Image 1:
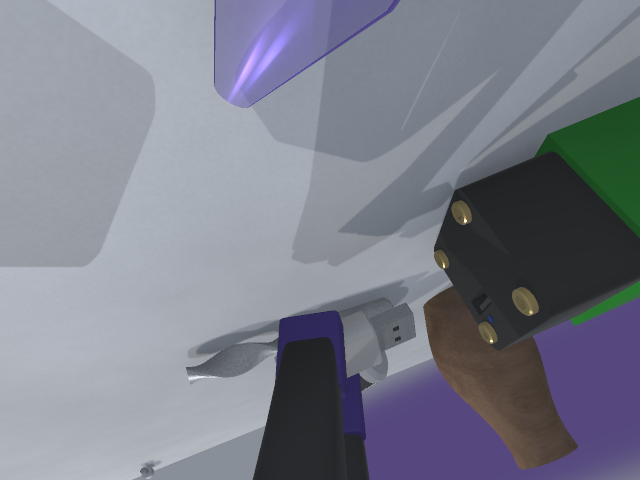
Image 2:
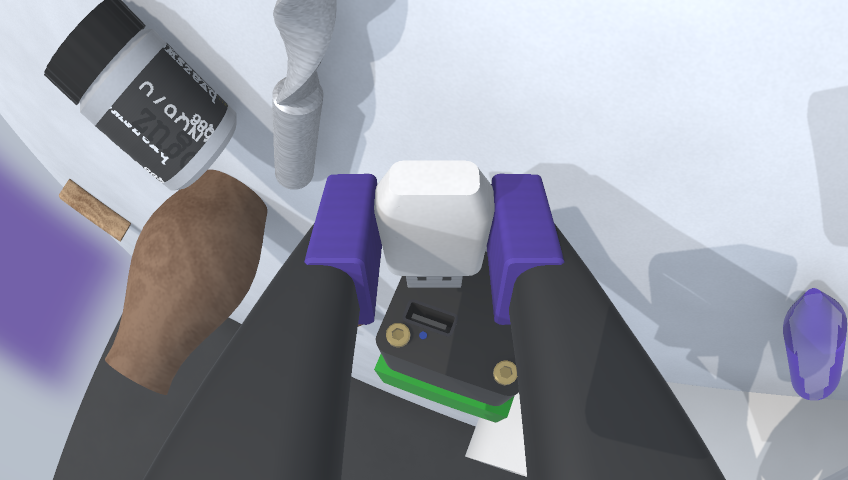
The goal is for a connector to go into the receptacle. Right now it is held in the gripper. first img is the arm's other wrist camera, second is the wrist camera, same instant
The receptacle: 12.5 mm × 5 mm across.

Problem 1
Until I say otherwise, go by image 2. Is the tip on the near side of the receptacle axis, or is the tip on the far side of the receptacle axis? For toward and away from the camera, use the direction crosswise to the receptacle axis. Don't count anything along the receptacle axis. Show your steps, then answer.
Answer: Image 2: tip at (434, 278), receptacle at (430, 317)
Image 1: tip at (411, 319), receptacle at (480, 302)
Let g be the gap along the axis, d the offset away from image 2's camera, and s the offset to the right in image 2
s ≈ 1.1 mm
In image 2 it looks 8.7 mm out along the axis: 0.29 g + 0.96 d - 0.02 s = 8.7
In image 1 it looks 19.1 mm out along the axis: 0.93 g + 0.19 d - 0.32 s = 19.1
Solving: g = 20.3 mm, d = 2.9 mm
Final answer: Far side
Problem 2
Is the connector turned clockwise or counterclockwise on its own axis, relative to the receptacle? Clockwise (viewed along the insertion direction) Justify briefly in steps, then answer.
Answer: Across its tip, its midline runs from (407, 278) to (460, 278)
Matched to the receptacle, that would run from (409, 270) to (459, 287)
So it's rolled about 20° counterclockwise
Final answer: Counterclockwise
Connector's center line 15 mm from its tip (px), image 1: (363, 340)
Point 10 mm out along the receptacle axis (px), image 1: (449, 315)
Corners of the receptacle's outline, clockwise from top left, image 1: (481, 287), (492, 303), (480, 315), (470, 301)
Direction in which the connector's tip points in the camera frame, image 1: [0.92, -0.38, 0.07]
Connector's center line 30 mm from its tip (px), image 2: (434, 211)
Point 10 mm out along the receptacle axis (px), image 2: (429, 305)
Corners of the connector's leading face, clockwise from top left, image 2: (407, 269), (460, 269), (461, 288), (407, 288)
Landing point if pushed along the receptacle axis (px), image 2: (434, 307)
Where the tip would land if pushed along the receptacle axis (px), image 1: (474, 292)
